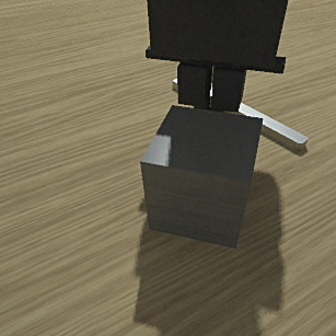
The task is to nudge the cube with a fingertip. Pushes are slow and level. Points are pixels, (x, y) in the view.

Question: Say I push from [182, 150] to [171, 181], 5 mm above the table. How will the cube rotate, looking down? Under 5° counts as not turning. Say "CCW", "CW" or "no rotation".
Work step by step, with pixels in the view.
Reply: In the view, it goes mostly down.
The center of mass is at [203, 175]. Projected to the push's height, it's at [202, 201].
The push's line passes left of the center of mass.
Pushing down, left of the center of mass, turns it counterclockwise.
Answer: CCW
